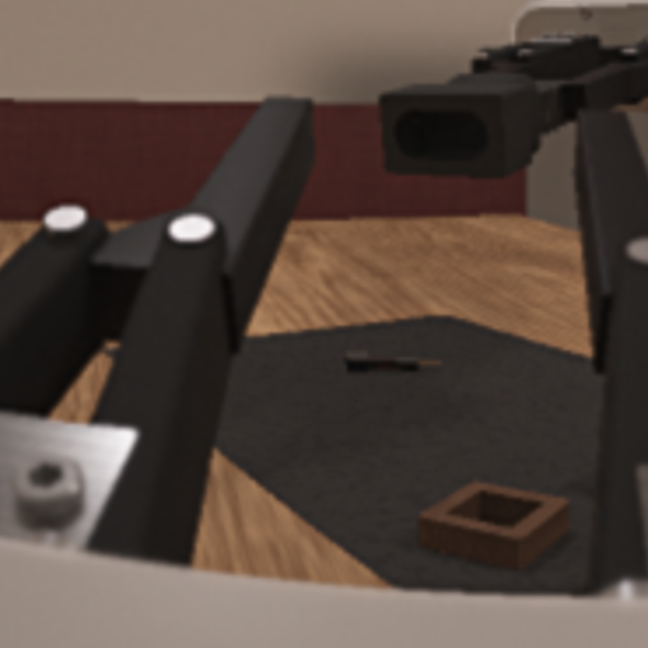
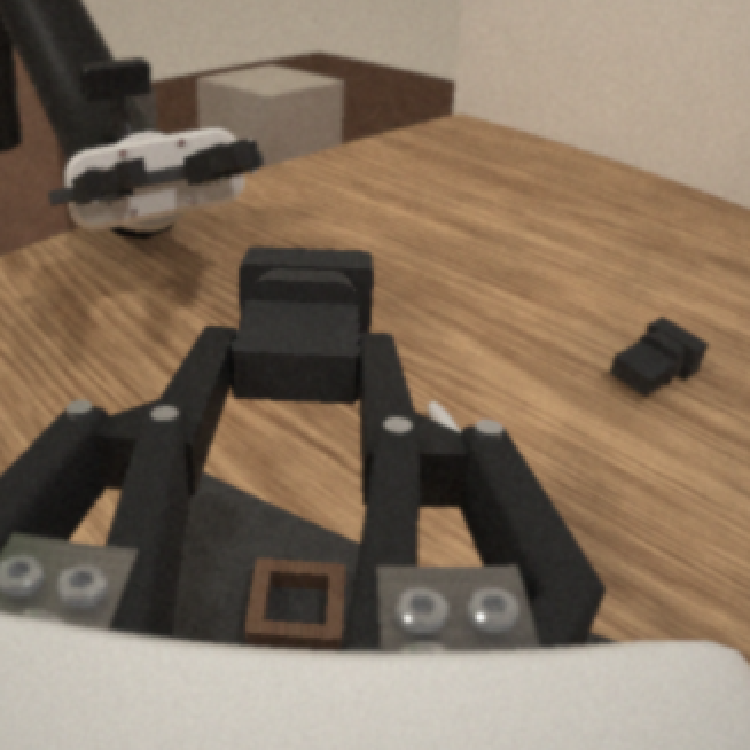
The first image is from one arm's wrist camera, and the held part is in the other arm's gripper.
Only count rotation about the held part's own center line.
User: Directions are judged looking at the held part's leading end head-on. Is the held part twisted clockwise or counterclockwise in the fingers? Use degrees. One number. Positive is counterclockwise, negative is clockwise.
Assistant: 0
